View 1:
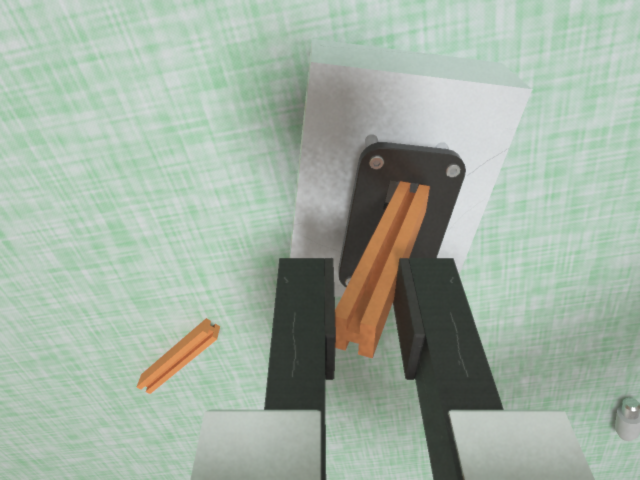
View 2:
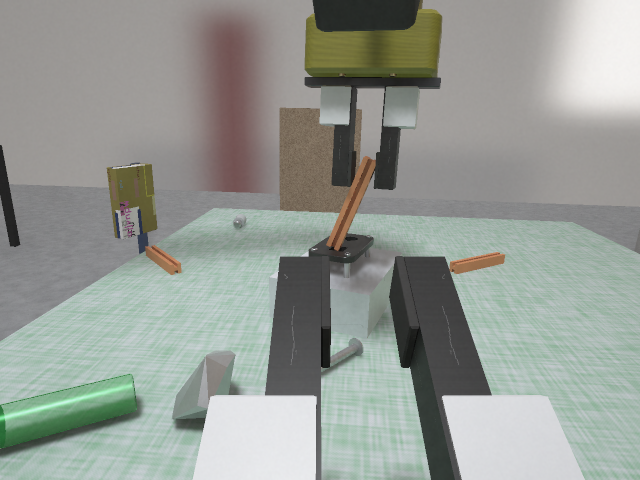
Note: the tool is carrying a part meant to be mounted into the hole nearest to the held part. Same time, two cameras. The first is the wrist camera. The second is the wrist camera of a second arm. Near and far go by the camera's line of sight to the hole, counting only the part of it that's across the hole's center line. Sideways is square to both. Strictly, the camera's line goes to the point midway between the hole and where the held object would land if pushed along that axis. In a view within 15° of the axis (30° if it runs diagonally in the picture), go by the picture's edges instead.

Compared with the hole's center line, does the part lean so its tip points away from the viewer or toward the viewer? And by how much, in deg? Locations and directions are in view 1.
Away, 10°
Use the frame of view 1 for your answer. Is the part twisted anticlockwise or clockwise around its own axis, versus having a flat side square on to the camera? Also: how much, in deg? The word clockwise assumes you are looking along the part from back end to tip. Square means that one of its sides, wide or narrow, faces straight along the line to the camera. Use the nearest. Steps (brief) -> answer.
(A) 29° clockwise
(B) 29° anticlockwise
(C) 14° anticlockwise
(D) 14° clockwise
Across its tip, its midline runs from [398, 194] to [427, 199]
Square to the camera, that would run from [399, 191] to [426, 202]
So it's rolled about 14° anticlockwise
=> C
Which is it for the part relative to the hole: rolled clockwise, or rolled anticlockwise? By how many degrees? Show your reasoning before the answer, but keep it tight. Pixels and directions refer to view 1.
Across its tip, its midline runs from [398, 194] to [427, 199]
Matched to the hole, that would run from [399, 192] to [427, 200]
So it's rolled about 7° anticlockwise
=> Anticlockwise, 7°
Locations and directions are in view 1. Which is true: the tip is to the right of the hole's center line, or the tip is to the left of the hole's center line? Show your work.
Tip at [413, 196], hole at [402, 196]
Gap along the axis ≈ 2.2 mm
Pushed straight in, it lands at [412, 193]
Its miss has a component of 9.9 px to the right
Scale that way ≈ 2.77 px/mm
Offset = 9.9 / 2.77 = 3.6 mm
=> Right
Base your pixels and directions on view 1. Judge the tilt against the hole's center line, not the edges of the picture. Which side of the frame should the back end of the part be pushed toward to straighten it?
Right
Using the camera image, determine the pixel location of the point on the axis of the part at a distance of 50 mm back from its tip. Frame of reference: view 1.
[378, 277]
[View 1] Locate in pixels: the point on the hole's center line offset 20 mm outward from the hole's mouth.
[411, 227]
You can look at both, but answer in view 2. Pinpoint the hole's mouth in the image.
[338, 248]
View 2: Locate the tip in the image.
[333, 245]
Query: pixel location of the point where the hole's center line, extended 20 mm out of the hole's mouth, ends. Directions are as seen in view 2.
[338, 224]
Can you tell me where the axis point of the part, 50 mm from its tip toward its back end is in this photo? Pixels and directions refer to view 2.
[358, 189]
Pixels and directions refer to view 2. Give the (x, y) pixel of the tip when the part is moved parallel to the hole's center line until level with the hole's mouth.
[333, 248]
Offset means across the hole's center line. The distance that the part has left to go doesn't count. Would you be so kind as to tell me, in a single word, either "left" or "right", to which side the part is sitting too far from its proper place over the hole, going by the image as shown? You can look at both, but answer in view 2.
left
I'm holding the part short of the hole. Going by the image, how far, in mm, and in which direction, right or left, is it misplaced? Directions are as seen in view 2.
3.5 mm, left
